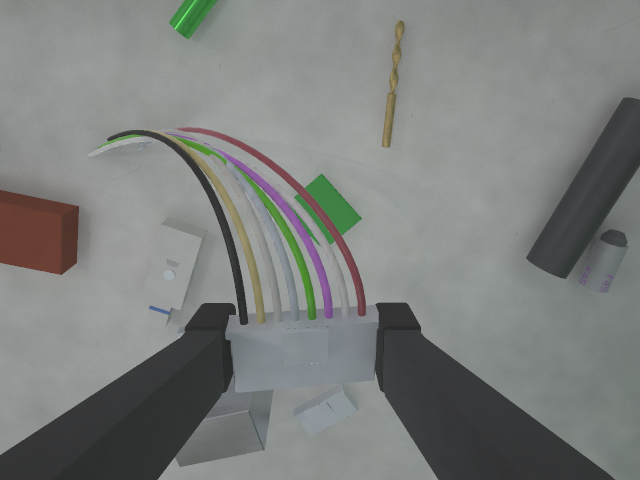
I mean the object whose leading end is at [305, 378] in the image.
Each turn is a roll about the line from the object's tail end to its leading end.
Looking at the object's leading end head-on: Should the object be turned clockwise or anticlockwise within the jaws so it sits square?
anticlockwise
